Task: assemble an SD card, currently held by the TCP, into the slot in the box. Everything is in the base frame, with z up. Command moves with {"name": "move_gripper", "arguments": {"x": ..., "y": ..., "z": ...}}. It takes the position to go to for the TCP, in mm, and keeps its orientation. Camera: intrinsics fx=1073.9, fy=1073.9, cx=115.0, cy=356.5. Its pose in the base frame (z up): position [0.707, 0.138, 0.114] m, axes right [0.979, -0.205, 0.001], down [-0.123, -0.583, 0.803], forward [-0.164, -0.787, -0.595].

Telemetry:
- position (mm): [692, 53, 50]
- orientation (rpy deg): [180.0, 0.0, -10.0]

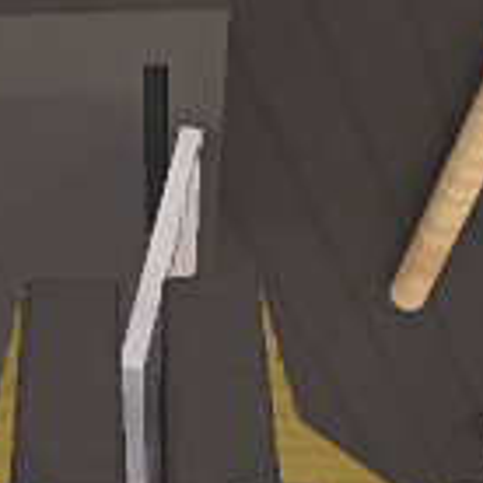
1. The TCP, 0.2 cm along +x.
{"name": "move_gripper", "arguments": {"x": 694, "y": 53, "z": 50}}
